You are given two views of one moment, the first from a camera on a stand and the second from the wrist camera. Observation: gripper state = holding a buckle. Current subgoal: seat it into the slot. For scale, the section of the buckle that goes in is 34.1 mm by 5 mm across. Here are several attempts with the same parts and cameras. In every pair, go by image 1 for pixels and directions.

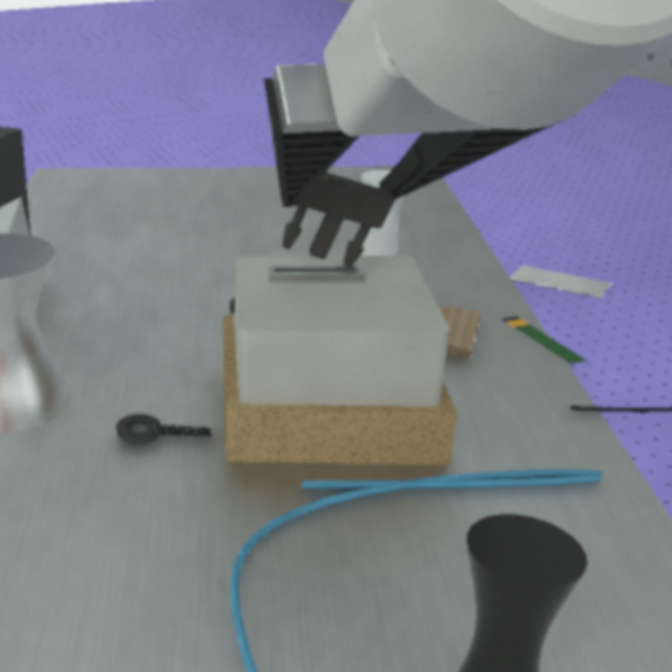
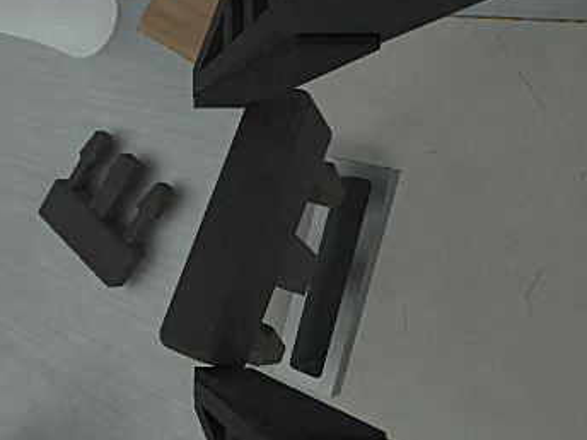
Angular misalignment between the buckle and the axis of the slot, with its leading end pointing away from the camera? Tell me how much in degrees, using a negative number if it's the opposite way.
5
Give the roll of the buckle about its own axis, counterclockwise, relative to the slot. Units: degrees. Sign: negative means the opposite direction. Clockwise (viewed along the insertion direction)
0
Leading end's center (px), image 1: [316, 255]
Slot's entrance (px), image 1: [316, 269]

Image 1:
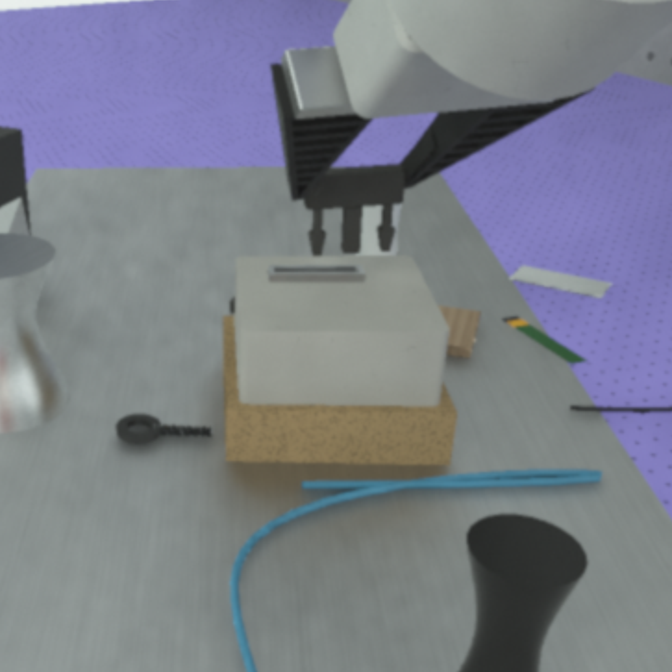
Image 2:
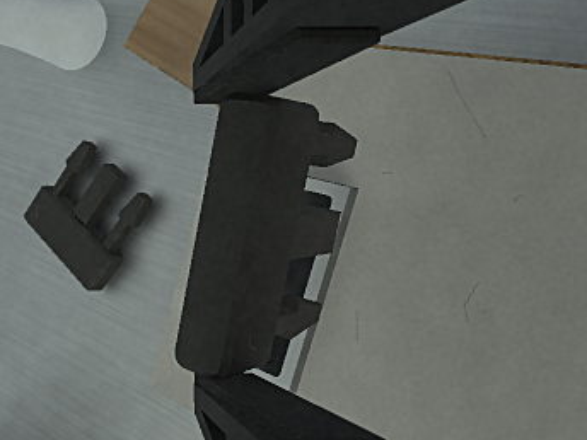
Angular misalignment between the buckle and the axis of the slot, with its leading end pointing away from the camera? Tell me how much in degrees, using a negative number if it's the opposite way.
4
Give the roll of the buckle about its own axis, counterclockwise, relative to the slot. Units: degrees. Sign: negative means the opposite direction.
4
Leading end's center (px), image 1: [350, 251]
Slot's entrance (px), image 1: [316, 269]

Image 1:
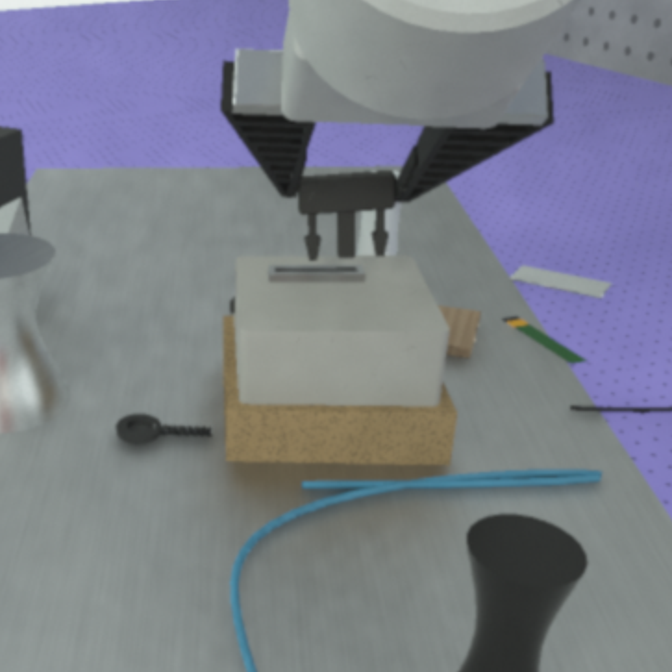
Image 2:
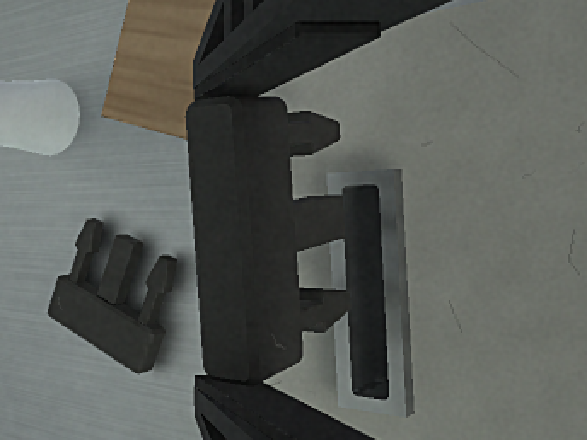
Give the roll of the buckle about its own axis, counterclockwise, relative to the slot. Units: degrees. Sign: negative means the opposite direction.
-1
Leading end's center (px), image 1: [346, 256]
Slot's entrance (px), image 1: [316, 269]

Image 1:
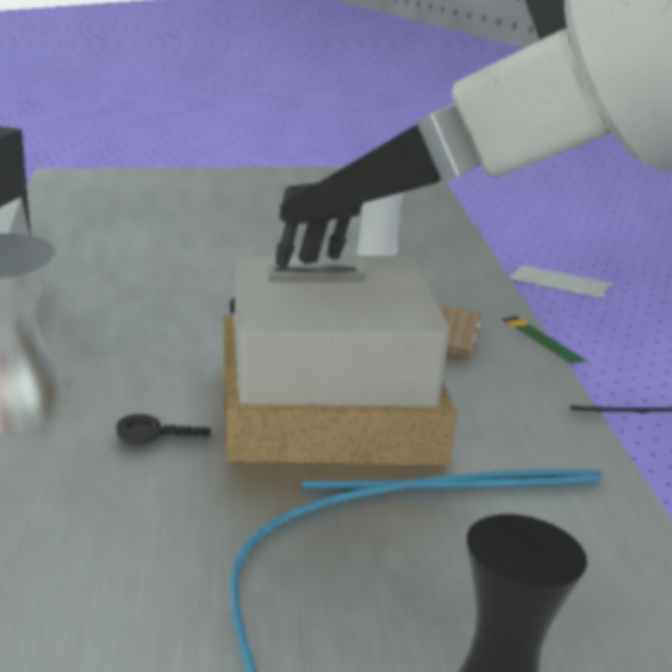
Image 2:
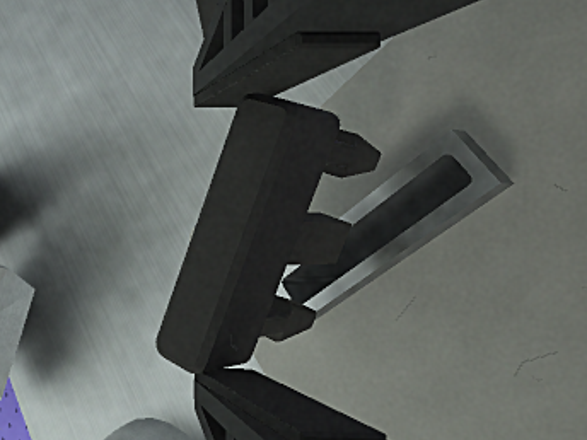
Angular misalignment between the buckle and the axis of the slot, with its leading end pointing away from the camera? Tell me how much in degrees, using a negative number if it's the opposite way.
5
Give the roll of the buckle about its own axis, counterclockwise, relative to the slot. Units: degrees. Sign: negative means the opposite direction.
33
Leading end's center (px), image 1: [307, 261]
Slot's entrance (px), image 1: [316, 269]
